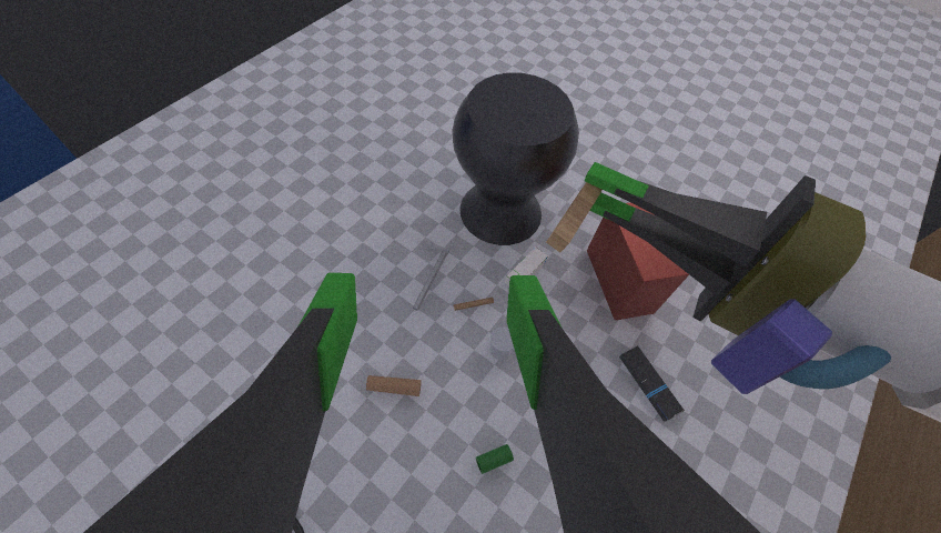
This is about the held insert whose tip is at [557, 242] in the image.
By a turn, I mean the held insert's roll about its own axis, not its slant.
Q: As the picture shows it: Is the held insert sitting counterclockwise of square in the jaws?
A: No
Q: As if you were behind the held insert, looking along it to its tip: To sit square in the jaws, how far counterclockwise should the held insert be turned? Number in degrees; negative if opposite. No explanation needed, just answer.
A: -13.4
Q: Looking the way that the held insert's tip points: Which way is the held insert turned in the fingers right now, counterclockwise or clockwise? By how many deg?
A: 13.4° counterclockwise
